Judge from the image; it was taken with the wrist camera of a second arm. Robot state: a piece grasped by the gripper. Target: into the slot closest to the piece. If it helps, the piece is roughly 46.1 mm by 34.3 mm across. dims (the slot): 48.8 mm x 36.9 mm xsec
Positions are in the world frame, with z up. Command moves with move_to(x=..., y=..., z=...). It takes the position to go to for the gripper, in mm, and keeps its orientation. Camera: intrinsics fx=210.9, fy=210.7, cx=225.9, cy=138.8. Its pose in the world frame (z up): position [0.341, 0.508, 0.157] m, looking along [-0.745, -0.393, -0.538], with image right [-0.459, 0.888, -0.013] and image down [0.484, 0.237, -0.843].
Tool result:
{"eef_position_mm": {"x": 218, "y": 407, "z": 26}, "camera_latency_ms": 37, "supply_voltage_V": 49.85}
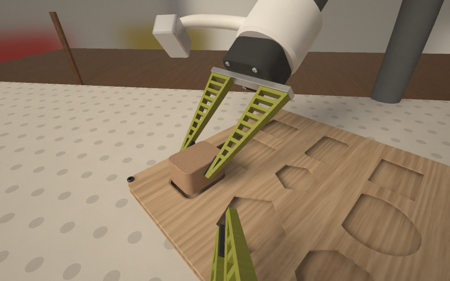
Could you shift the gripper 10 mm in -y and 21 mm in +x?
move_to(x=239, y=397, z=26)

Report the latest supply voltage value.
49.85 V
